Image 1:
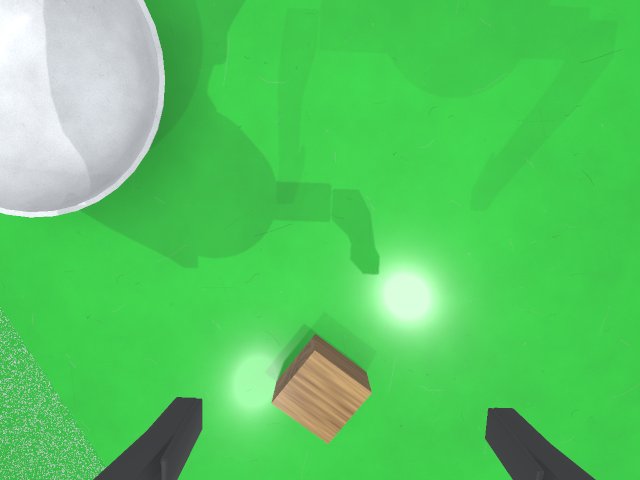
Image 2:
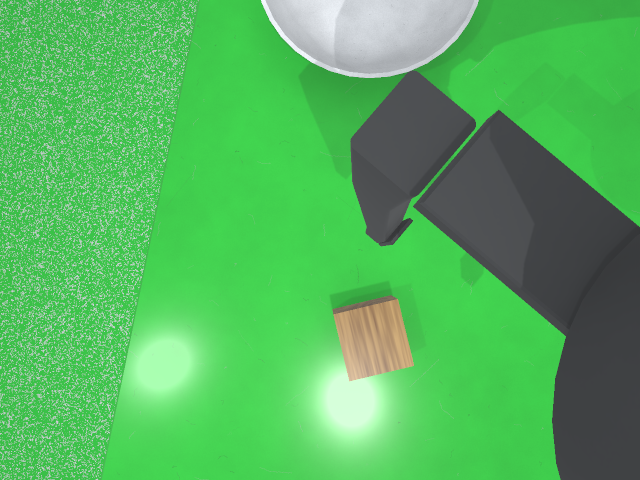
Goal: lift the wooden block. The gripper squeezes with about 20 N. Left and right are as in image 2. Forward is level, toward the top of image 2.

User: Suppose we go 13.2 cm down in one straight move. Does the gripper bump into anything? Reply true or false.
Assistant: true
